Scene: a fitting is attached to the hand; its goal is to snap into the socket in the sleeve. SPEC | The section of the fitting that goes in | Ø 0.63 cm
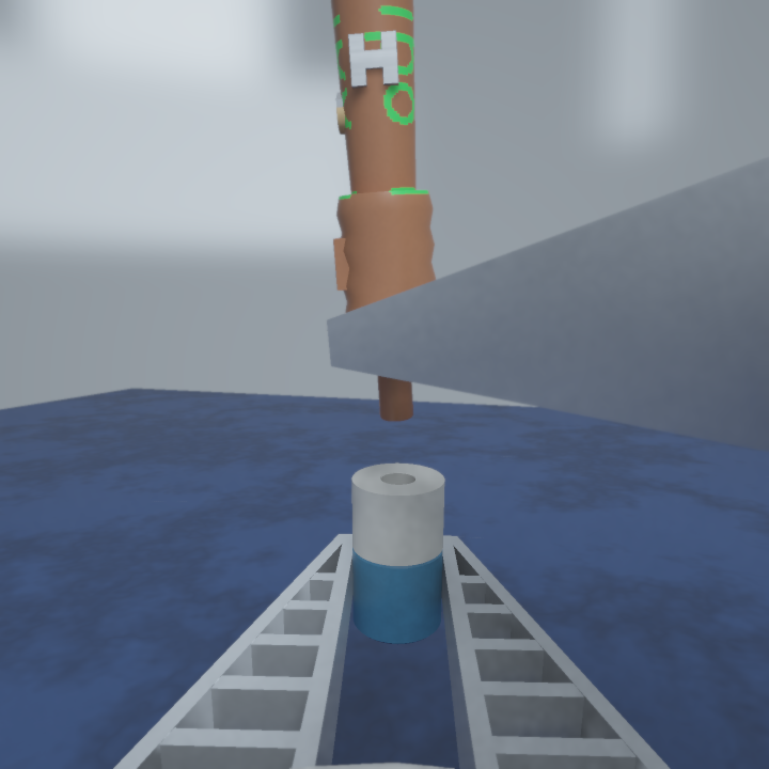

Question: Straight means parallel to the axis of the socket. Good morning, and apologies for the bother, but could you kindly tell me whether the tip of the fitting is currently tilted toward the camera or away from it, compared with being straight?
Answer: Away
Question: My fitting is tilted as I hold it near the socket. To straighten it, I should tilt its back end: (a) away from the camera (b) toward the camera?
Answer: a
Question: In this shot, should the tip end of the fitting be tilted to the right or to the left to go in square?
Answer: It should be tilted to the left.
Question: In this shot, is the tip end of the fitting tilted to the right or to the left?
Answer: It's tilted to the right.
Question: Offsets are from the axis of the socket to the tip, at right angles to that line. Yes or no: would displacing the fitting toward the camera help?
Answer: No
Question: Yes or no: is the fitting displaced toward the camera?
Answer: Yes
